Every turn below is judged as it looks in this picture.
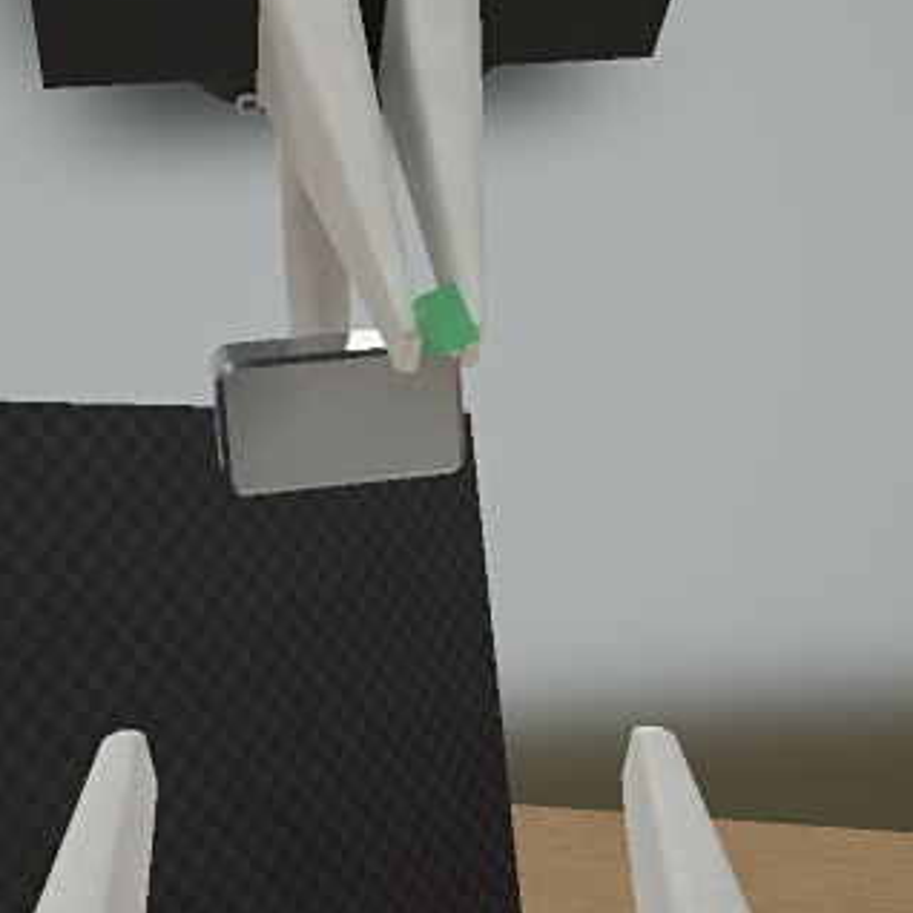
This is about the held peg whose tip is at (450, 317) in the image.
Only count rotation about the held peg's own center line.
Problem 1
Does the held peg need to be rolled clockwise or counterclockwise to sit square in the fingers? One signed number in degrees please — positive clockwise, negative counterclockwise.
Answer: 20

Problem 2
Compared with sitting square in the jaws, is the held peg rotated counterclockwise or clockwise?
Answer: Counterclockwise
